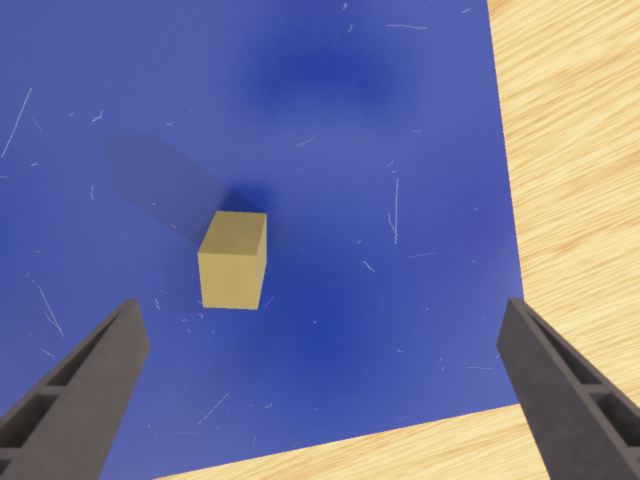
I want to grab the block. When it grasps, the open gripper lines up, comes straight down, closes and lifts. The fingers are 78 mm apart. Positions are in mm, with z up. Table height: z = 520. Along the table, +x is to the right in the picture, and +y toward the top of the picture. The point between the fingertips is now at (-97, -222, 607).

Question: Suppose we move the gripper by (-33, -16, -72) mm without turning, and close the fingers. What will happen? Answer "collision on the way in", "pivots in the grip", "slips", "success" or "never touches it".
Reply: success
